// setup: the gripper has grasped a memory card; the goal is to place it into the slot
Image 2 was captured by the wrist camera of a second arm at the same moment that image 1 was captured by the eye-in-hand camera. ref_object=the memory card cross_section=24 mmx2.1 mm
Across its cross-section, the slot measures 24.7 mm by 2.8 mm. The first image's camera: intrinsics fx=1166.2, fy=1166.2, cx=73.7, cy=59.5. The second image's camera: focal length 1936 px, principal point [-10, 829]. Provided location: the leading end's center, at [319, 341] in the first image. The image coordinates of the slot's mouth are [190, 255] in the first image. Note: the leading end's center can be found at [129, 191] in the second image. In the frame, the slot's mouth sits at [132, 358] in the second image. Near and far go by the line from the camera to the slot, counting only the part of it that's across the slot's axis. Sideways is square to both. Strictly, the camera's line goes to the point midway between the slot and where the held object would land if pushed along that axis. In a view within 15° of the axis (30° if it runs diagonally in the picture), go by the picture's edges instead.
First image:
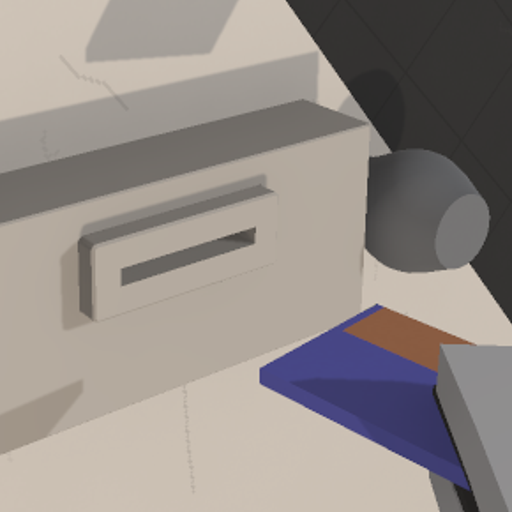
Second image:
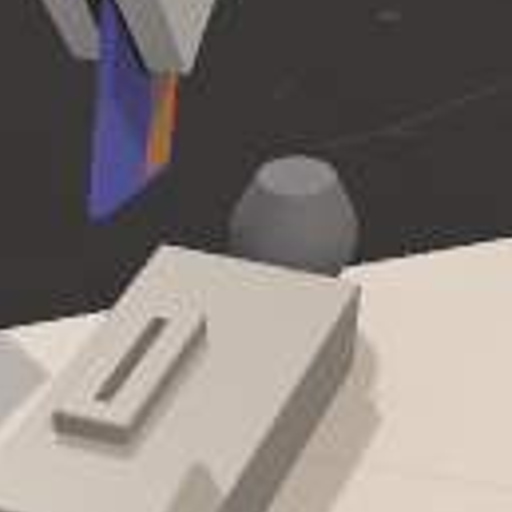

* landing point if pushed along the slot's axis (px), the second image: [129, 363]

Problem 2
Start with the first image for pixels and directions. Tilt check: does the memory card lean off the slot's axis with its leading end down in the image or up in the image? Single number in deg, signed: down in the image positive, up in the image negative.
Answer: 6

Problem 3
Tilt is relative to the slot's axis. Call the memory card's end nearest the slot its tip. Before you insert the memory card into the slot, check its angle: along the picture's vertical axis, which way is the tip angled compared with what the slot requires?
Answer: Down
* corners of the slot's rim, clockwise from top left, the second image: [153, 316], [170, 320], [109, 403], [92, 399]
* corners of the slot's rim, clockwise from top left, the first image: [120, 268], [255, 226], [255, 243], [121, 286]

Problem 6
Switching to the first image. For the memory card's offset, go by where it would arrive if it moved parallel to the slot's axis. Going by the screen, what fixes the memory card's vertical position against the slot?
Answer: Bring it higher

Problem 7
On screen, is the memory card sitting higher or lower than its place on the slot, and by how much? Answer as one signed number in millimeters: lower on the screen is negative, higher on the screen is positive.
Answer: -1 mm

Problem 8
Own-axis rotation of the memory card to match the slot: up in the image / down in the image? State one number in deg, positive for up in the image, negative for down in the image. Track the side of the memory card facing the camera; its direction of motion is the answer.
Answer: -1

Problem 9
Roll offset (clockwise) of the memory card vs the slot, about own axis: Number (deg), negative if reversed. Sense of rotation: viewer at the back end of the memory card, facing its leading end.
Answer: 1
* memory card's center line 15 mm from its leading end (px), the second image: [137, 84]
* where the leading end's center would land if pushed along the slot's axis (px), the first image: [182, 258]
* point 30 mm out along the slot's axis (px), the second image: [133, 177]
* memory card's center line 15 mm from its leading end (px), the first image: [424, 388]
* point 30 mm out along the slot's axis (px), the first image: [336, 342]

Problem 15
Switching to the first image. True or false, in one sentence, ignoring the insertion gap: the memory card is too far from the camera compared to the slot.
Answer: False, it is not too far from the camera.

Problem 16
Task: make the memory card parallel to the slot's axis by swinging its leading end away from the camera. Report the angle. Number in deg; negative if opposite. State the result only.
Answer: 8

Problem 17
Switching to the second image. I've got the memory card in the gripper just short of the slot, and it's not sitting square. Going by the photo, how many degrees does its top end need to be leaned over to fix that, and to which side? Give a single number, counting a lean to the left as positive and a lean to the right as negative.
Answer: 4°

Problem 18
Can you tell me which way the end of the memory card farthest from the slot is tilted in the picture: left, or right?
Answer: Right
